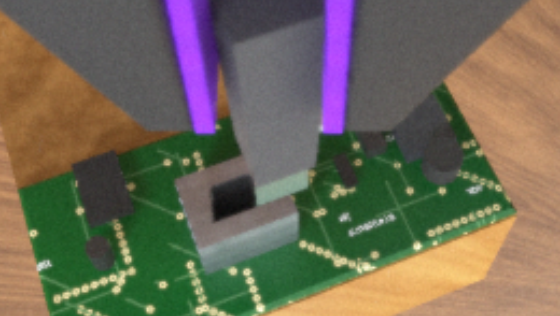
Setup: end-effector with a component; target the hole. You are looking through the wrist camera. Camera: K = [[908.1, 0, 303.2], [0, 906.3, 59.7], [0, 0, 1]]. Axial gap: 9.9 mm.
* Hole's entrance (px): (235, 195)
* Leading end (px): (277, 184)
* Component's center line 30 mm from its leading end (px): (269, 61)
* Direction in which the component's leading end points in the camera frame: [0.00, 0.52, 0.85]
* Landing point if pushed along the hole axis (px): (278, 213)
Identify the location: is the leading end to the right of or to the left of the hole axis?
Right
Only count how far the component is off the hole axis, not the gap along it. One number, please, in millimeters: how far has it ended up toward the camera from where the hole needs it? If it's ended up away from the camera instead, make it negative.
+3.4 mm
